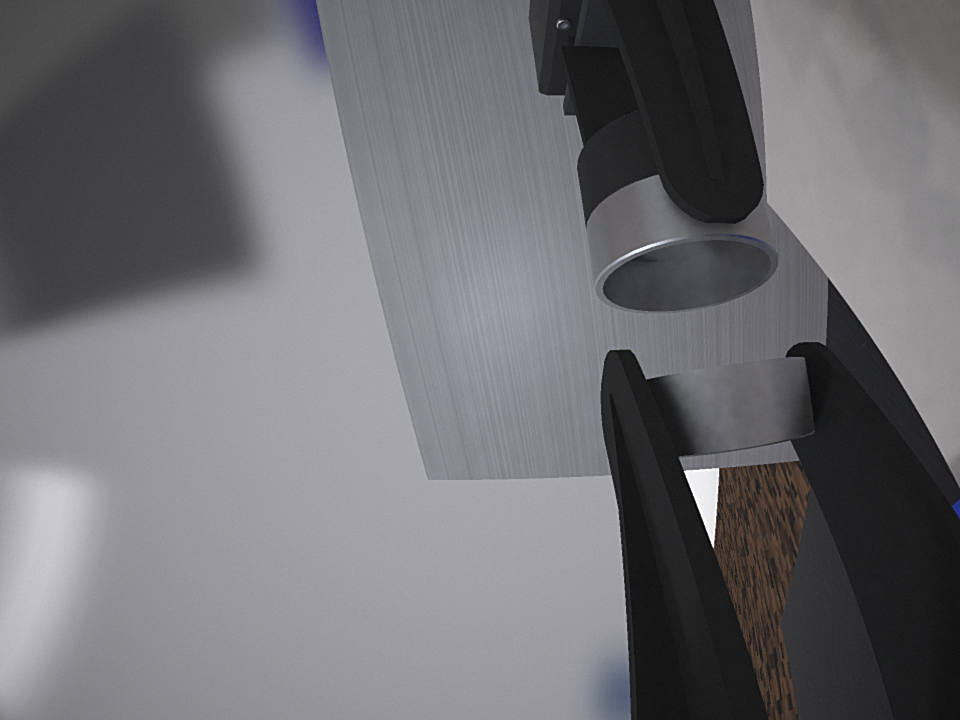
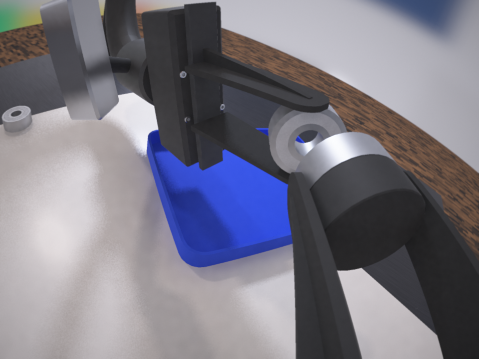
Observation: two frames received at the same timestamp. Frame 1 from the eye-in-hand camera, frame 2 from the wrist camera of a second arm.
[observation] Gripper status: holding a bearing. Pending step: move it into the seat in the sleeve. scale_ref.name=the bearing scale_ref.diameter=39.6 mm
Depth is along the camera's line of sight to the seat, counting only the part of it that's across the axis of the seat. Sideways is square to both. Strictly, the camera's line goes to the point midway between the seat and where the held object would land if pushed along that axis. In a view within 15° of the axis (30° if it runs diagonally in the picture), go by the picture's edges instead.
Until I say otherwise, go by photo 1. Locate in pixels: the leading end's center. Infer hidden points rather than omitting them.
(711, 374)
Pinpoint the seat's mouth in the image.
(687, 280)
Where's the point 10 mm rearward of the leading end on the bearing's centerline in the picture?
(718, 423)
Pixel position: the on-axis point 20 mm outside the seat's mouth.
(701, 364)
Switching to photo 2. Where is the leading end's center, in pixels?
(309, 143)
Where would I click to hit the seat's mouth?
(341, 175)
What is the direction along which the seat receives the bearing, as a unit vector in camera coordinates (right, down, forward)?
[0.09, 0.64, -0.77]
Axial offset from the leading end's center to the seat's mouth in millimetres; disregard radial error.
24.1 mm
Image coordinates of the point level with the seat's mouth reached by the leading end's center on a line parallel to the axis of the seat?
(326, 174)
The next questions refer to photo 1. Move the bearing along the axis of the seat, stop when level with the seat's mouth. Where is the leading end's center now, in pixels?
(693, 266)
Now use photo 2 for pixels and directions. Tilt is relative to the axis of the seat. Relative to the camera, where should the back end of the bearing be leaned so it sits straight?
Toward the camera
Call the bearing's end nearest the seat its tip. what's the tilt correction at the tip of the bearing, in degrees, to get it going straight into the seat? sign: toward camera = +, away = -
-7°
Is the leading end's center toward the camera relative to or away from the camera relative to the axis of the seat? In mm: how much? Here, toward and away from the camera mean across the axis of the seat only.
5.4 mm toward
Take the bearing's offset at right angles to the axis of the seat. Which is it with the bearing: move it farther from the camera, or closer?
Move it farther from the camera, 5.4 mm.
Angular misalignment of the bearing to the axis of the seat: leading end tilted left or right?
left
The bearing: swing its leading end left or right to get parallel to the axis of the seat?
right
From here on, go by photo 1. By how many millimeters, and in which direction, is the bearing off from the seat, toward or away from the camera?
7.5 mm toward the camera
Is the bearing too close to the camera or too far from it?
Too close
